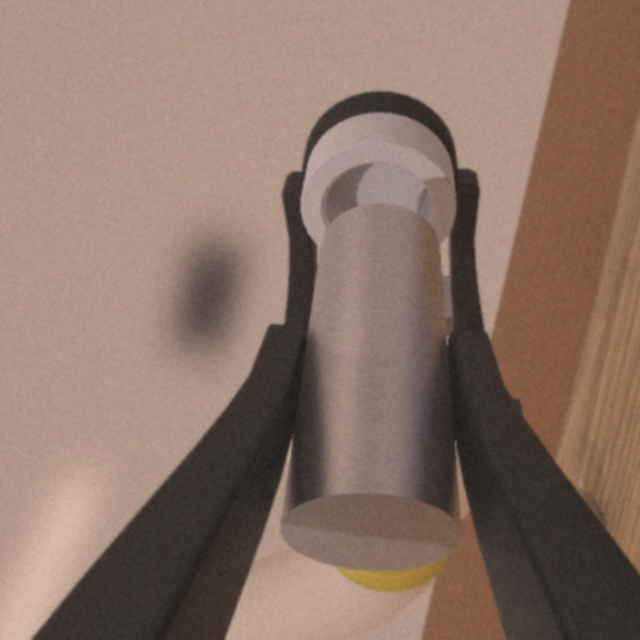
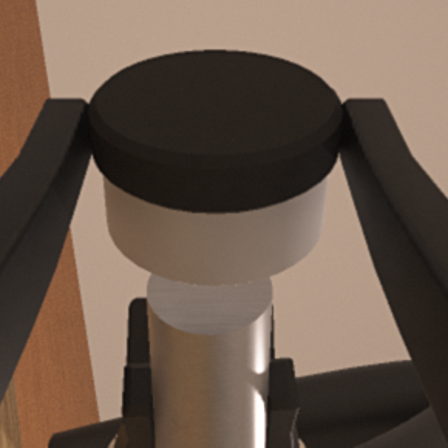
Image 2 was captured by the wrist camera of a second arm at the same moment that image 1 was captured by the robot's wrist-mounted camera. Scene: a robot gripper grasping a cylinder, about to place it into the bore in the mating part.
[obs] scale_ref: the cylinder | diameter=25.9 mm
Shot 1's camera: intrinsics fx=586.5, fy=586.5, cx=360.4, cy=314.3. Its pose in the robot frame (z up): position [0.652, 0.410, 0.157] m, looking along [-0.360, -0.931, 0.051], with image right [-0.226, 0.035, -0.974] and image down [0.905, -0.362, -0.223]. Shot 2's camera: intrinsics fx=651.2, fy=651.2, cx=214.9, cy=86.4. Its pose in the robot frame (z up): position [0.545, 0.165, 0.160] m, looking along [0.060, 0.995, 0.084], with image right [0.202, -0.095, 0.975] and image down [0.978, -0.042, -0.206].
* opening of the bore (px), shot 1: [378, 212]
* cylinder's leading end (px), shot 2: [209, 286]
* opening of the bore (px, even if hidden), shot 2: [215, 212]
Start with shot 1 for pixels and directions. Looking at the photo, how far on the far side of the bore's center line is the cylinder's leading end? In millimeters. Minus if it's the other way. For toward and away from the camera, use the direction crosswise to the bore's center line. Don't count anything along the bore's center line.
-6.1
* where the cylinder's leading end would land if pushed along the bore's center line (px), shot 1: [382, 192]
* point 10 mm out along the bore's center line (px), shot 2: [215, 255]
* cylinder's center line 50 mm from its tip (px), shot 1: [373, 456]
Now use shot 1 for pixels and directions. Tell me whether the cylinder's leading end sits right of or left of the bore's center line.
right
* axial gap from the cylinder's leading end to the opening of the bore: 23.0 mm
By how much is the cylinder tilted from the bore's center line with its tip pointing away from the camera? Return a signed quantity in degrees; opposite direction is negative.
0
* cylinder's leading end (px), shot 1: [380, 252]
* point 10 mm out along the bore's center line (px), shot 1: [377, 237]
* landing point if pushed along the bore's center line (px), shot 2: [209, 193]
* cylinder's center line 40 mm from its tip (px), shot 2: [210, 420]
